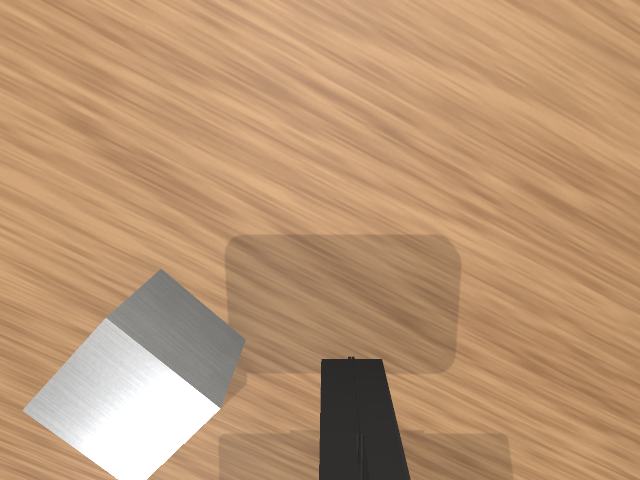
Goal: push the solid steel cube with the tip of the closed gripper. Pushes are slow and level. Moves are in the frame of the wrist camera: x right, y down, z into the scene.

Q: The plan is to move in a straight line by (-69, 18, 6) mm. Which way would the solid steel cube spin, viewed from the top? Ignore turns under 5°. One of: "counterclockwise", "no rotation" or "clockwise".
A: clockwise

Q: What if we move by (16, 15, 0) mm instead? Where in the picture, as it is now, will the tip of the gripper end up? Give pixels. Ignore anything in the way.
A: (406, 428)
